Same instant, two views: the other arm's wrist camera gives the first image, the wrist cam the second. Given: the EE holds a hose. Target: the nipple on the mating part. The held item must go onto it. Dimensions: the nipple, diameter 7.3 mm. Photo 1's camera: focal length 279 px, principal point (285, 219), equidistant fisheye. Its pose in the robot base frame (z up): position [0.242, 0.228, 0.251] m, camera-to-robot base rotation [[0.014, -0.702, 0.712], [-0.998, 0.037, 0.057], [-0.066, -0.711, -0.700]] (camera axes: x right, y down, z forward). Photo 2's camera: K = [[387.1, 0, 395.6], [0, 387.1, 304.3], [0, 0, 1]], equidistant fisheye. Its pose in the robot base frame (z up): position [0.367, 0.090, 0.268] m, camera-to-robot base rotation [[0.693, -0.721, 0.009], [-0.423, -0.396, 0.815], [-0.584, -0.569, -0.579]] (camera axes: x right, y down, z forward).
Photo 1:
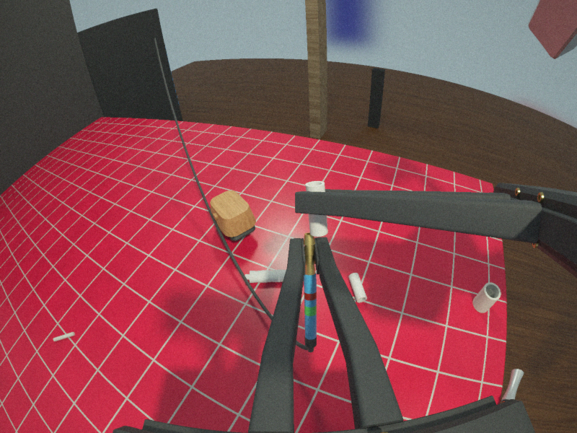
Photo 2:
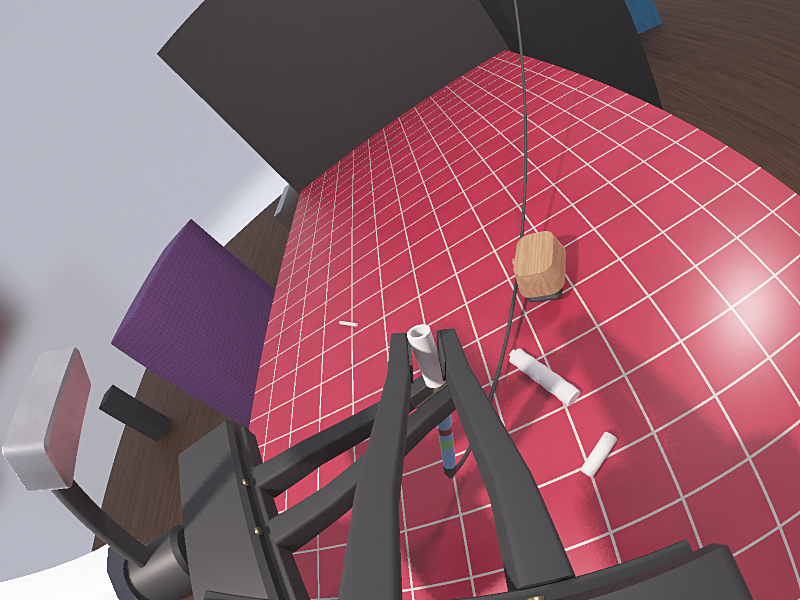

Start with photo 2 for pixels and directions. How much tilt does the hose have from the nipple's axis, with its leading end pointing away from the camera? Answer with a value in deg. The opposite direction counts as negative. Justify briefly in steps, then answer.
If it were straight, the hose would be seen about 48° from end-on
It's seen about 48° from end-on
Its rear end leans 48 - 48 = 0°
Answer: 0
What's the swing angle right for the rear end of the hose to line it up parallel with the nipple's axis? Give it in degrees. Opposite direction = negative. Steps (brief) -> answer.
Leading end at (436, 380)
30 mm back along its center line: (418, 332)
If it were straight, that would be at (428, 330)
The difference has a component of 10.5 px left
At about 2.26 px/mm, that's 10.5 / 2.26 = 4.6 mm
Its rear end leans asin(4.6 / 30) = 9° that way, so its leading end points right
Answer: 9
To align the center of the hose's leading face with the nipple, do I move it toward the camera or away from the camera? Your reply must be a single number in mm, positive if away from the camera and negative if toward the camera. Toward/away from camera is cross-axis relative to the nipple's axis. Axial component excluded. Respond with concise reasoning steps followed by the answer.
Photo 2: leading end at (436, 380), nipple at (437, 373)
Photo 1: leading end at (318, 232), nipple at (309, 233)
Let g be the gap along the axis, d the offset away from photo 2's camera, and s the offset to the right in photo 2
s ≈ -1.0 mm
In photo 2 it looks -3.2 mm out along the axis: 0.75 g + 0.66 d = -3.2
In photo 1 it looks 5.9 mm across the axis (right is positive): -0.92 d + 0.39 s = 5.9
Solving: g = 1.7 mm, d = -6.8 mm
Answer: 6.8
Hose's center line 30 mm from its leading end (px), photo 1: (315, 184)
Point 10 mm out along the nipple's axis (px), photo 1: (308, 218)
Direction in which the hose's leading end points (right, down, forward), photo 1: [0.12, 0.91, 0.39]
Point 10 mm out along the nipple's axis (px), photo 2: (435, 358)
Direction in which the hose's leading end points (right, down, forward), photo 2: [0.32, 0.81, 0.49]
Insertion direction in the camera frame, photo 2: [0.17, 0.85, 0.50]
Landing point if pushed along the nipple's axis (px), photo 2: (436, 383)
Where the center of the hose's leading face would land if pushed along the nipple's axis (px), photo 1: (318, 235)
